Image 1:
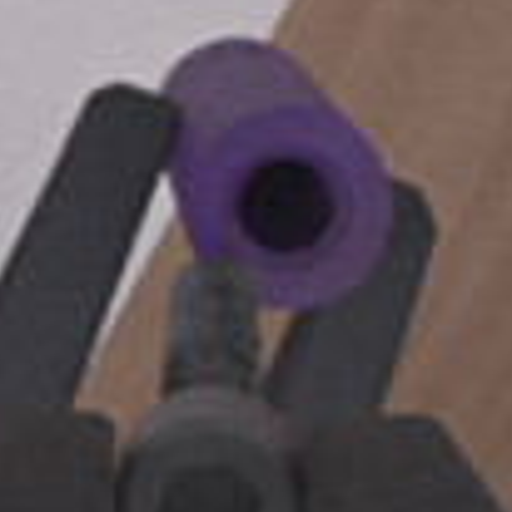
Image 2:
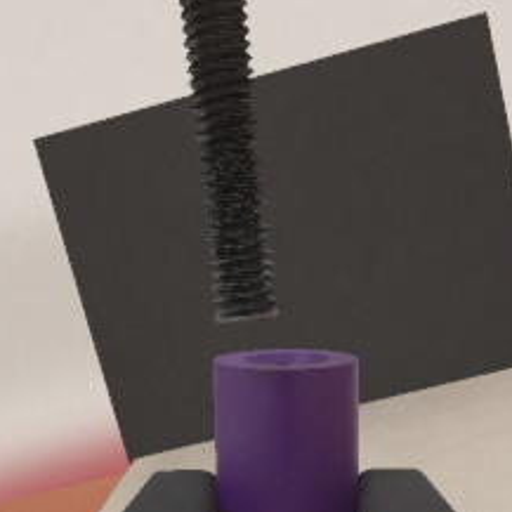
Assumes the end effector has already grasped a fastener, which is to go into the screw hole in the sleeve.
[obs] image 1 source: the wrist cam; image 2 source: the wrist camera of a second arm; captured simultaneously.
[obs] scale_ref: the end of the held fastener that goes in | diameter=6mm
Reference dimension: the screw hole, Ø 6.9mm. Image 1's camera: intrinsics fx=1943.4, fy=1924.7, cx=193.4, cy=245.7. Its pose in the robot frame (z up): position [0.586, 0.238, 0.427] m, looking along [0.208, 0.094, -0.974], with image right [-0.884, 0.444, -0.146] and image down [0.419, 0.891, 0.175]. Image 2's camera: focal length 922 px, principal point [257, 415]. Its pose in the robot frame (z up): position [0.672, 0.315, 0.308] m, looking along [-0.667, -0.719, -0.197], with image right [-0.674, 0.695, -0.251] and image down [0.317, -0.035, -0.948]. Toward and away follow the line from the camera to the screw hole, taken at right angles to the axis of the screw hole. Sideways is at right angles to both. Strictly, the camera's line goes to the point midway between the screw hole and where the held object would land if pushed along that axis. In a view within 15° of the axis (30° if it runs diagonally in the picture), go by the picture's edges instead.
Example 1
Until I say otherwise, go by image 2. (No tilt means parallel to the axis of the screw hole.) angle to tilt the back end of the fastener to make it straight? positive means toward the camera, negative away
-1.8°
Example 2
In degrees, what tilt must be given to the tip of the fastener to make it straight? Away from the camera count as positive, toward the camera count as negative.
-1.8°
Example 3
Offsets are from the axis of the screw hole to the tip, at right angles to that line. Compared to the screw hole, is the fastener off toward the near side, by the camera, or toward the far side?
Toward the near side, 6.5 mm.
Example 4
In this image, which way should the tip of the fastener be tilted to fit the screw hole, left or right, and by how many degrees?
Left, 5.2 degrees
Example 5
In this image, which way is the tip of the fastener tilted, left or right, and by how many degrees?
Right, 5.2 degrees
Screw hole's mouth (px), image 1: [288, 209]
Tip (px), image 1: [212, 296]
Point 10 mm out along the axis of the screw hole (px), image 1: [308, 244]
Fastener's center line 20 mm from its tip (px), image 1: [211, 390]
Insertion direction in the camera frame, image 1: [-0.08, -0.24, 0.97]
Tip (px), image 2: [247, 318]
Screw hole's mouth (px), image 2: [285, 358]
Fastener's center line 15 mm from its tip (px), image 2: [228, 150]
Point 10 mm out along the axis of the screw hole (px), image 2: [285, 257]
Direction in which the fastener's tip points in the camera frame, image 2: [0.10, 0.97, 0.22]
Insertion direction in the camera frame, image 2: [0.01, 0.98, 0.19]
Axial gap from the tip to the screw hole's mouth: 4.6 mm
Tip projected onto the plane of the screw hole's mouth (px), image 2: [247, 368]
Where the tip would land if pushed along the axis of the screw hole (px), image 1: [206, 278]
